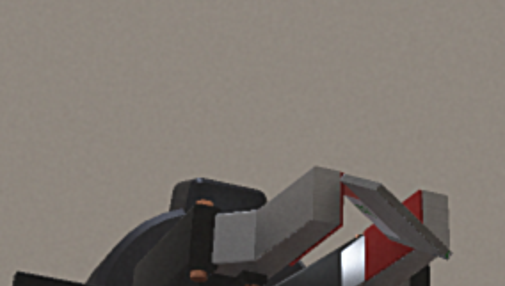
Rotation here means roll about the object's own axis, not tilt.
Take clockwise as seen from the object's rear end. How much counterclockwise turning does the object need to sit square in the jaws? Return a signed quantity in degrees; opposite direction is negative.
-30

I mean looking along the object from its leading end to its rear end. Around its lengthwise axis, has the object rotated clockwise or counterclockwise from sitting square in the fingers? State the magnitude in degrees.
Clockwise, 30°

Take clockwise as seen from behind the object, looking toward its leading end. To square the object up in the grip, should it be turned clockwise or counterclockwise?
Clockwise

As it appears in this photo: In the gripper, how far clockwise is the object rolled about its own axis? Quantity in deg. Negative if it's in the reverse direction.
+30
